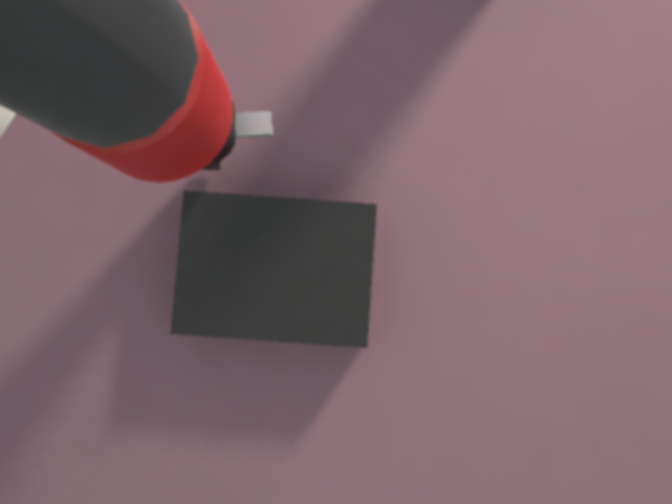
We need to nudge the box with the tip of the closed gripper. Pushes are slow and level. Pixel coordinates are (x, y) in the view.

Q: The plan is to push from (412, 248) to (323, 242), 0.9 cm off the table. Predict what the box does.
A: It slides, and turns counterclockwise by about 10° (seen from above).
